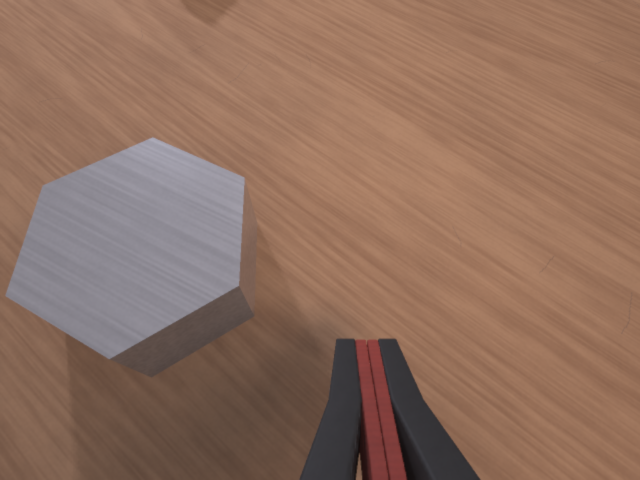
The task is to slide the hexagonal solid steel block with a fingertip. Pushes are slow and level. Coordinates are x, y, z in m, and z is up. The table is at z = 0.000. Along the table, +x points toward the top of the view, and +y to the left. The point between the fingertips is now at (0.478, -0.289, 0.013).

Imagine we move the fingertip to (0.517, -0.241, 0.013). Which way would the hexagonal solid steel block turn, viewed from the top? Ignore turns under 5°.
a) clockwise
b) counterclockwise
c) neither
b
